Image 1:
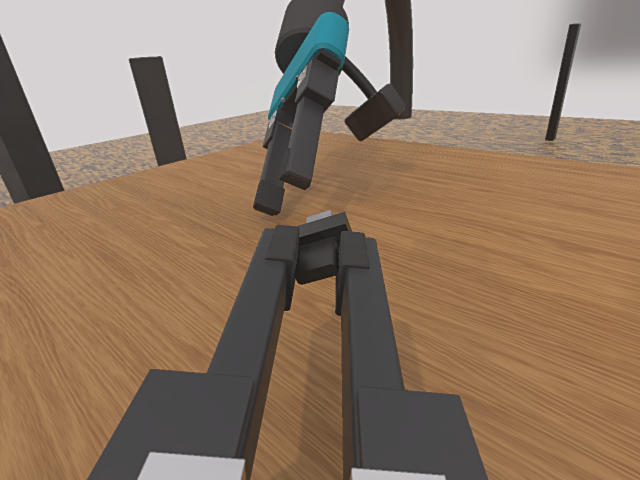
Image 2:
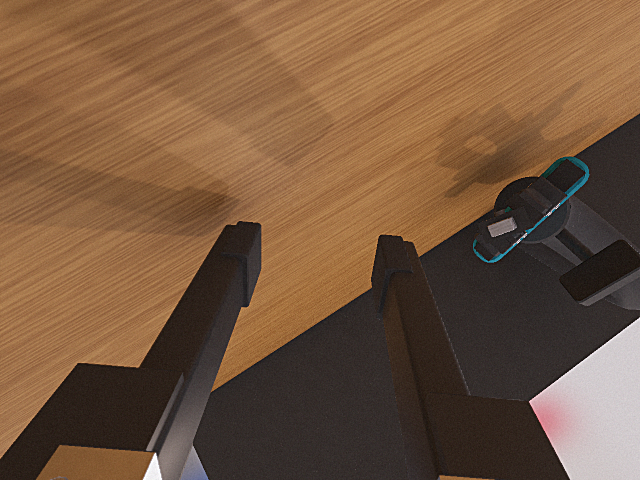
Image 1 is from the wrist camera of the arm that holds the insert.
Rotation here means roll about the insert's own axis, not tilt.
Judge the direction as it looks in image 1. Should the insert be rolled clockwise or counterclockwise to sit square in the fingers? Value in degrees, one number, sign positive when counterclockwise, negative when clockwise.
-24
